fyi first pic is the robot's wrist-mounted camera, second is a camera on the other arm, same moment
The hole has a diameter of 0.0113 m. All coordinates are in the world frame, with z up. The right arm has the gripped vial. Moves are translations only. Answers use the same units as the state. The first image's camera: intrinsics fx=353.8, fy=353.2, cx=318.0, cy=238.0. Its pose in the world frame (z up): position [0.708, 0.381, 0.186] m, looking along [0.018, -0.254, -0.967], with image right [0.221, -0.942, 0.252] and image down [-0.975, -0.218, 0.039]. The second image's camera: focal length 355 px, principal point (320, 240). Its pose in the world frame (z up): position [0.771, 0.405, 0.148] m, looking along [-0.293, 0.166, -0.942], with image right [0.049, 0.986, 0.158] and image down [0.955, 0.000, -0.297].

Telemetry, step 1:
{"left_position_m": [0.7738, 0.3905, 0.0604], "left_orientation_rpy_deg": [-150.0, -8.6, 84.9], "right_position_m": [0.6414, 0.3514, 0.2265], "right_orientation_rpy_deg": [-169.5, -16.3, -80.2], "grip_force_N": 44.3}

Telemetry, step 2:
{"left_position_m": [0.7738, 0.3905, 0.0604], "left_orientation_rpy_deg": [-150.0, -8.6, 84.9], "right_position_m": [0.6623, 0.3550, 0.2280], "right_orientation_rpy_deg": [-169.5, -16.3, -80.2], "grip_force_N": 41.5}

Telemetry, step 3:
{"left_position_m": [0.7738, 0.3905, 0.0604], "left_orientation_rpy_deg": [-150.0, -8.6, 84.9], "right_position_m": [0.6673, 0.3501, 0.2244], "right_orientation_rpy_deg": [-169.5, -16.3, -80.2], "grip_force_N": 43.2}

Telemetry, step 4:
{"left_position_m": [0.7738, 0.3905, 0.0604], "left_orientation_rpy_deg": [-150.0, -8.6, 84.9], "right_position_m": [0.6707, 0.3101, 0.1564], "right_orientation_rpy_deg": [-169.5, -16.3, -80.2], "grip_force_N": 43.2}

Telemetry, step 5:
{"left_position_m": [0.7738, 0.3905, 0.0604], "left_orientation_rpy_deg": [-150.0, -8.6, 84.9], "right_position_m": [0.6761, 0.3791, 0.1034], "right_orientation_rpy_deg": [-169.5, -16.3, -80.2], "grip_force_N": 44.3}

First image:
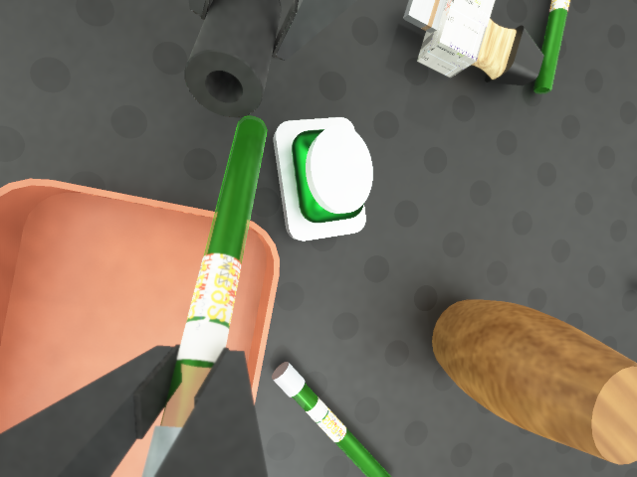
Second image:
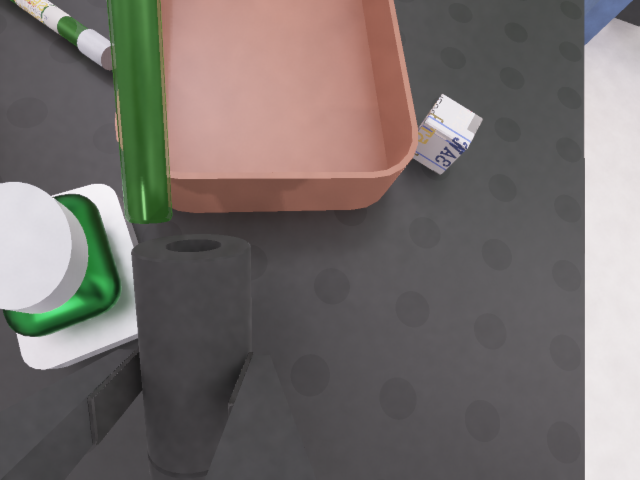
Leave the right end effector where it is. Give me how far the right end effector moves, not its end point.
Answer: [0.0000, 0.0000, 0.0000]
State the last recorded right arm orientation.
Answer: [-169.5, -16.3, -80.2]
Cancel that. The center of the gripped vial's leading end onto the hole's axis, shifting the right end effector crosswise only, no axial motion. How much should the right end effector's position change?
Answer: [0.0042, 0.0108, 0.0072]
